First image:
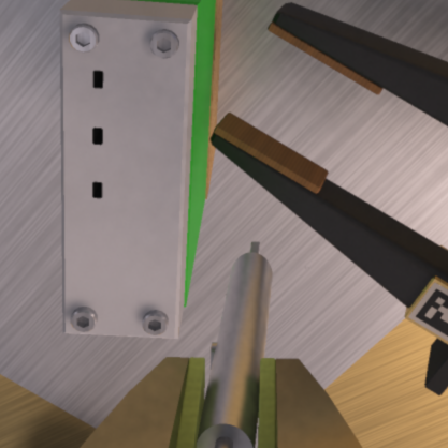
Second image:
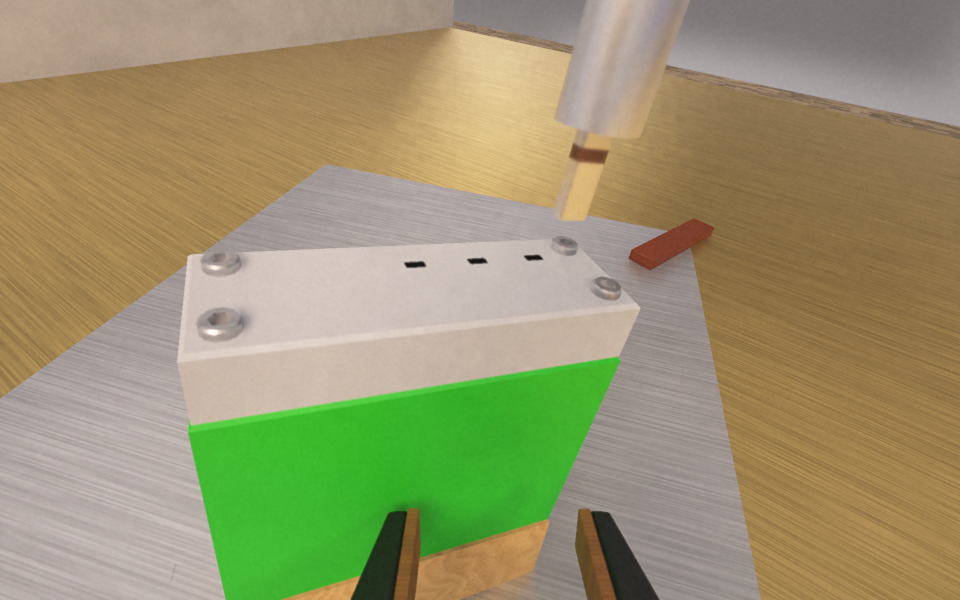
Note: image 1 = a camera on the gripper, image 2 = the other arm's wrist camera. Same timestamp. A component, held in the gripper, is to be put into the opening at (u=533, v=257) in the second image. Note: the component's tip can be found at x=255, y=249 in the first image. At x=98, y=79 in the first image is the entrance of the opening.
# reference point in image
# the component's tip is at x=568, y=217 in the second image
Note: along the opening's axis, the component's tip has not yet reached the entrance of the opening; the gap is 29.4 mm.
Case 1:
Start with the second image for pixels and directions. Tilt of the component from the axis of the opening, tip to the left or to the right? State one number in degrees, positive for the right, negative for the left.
-1
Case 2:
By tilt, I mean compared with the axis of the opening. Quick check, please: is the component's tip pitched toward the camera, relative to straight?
Yes
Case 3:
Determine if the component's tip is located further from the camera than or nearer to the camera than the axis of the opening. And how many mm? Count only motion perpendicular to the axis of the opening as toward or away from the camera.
Nearer, 43 mm
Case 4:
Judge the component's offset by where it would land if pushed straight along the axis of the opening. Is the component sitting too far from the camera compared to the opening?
No
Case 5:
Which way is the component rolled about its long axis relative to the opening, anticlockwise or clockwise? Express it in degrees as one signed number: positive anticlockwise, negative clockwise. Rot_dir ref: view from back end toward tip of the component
2
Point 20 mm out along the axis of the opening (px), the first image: x=76, y=112
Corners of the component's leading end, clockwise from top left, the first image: x=251, y=241, x=260, y=241, x=259, y=258, x=250, y=258
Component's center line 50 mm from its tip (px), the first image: x=229, y=423
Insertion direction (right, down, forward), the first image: [-0.05, -0.31, 0.95]
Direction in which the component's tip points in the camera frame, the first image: [0.00, -0.26, 0.97]
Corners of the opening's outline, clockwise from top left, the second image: x=523, y=255, x=539, y=254, x=543, y=259, x=527, y=260
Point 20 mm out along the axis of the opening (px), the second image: x=557, y=171
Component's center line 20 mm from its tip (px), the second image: x=631, y=21
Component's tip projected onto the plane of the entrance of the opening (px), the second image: x=512, y=396
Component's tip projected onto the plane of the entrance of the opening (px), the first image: x=258, y=183
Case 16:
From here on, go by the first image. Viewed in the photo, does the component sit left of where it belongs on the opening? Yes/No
No
